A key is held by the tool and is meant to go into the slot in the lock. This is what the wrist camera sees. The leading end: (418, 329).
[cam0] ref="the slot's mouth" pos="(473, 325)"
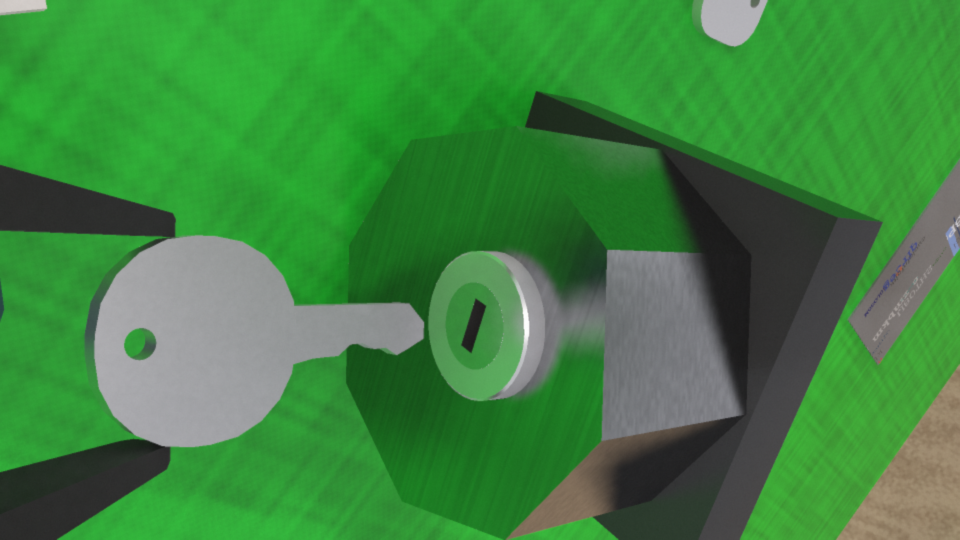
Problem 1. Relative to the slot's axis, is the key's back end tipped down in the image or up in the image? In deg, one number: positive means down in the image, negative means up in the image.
0

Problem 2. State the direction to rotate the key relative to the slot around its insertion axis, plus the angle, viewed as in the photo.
clockwise, 22°

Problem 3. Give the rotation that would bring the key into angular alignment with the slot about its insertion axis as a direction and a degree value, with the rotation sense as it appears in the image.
clockwise 22 deg
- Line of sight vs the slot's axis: 49 degrees
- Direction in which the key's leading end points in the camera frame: [0.75, 0.01, 0.67]
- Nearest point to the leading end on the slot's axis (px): (421, 328)
